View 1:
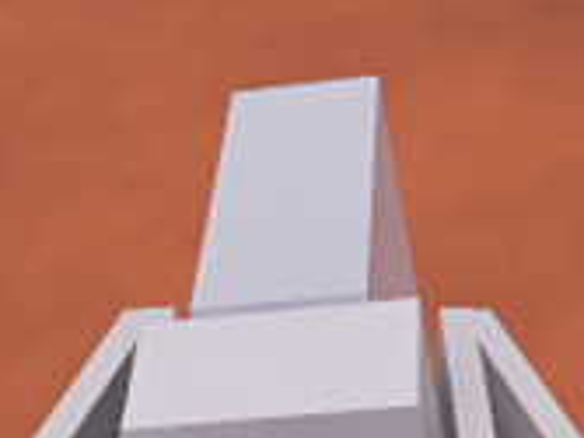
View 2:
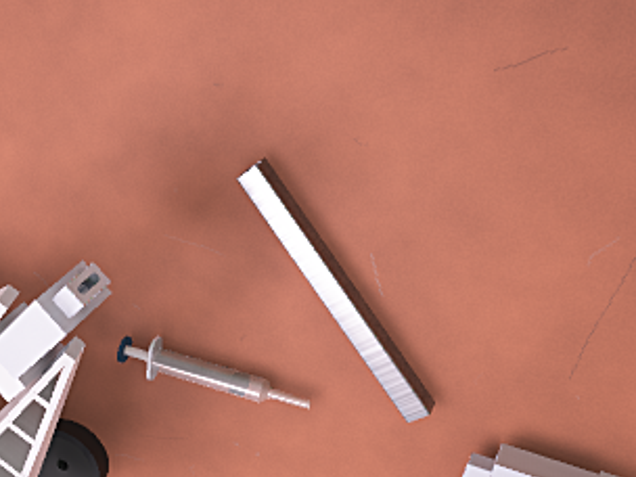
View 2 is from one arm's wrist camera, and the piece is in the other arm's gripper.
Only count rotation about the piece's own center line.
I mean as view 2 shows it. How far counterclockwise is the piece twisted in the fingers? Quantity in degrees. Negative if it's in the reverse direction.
-10.2

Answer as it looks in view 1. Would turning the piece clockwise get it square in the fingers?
yes

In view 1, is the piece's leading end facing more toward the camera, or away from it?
away

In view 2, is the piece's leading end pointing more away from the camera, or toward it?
toward

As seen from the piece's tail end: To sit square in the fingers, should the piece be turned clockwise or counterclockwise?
clockwise
